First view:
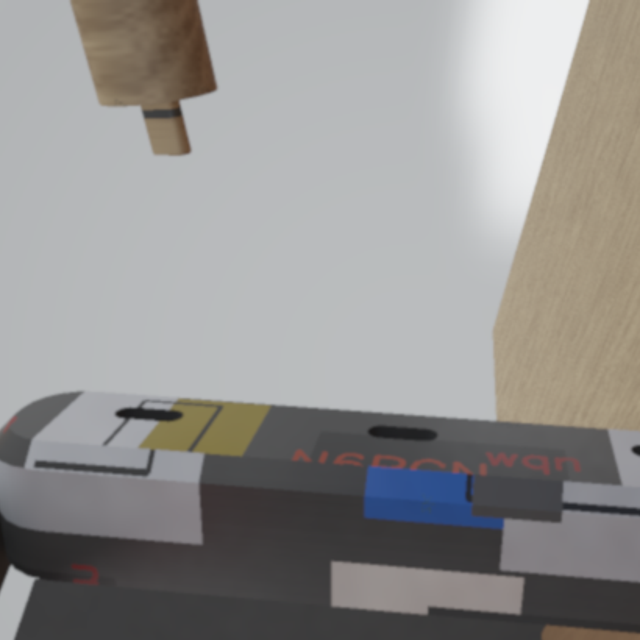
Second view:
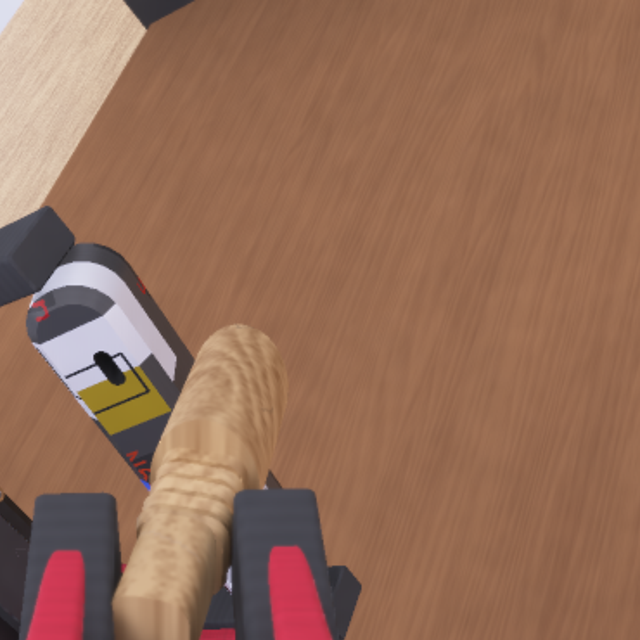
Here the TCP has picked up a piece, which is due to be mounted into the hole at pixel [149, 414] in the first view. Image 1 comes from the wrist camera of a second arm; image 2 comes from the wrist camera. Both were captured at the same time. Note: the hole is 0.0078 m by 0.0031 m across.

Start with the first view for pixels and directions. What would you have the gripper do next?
Tilt the piece's back end 10.6 degrees to the right, pivoting on its tip. Twist it 29.5 degrees anticlockwise, as seen from its back end. Shift the piece 5.0 mm to the left and 31.2 mm toward the viewer. Then guide it straight in.
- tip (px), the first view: [172, 153]
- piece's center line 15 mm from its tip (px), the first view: [142, 36]
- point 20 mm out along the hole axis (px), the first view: [134, 239]
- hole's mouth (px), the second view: [109, 368]
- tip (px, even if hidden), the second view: [250, 358]
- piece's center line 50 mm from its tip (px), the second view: [157, 620]
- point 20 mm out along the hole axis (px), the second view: [92, 445]
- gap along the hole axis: 24.0 mm
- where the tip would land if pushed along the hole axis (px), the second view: [253, 266]
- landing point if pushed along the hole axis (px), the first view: [183, 322]
